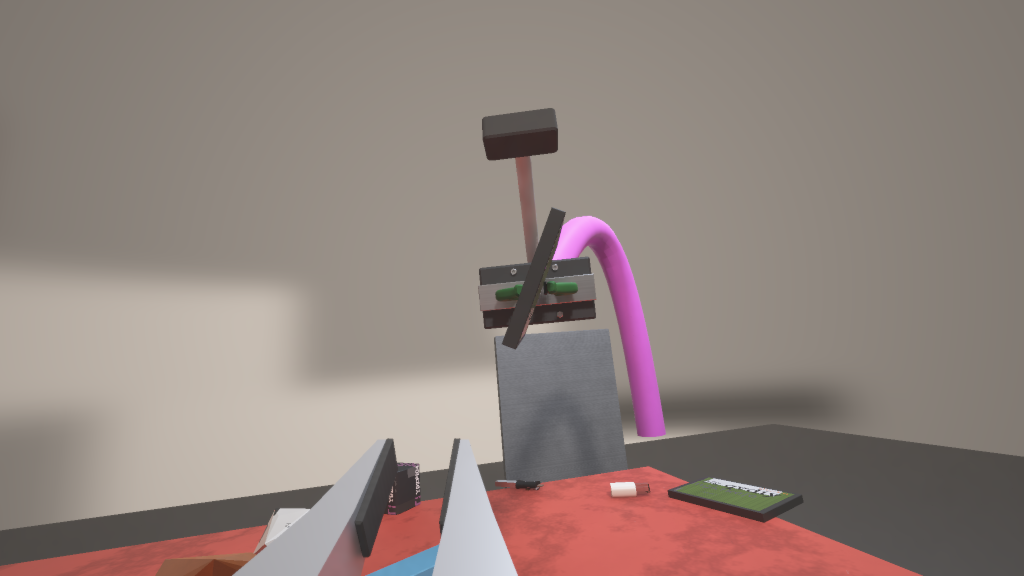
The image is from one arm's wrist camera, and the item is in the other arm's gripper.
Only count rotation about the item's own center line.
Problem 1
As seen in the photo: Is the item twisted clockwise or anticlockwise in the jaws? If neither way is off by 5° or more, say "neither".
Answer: Clockwise
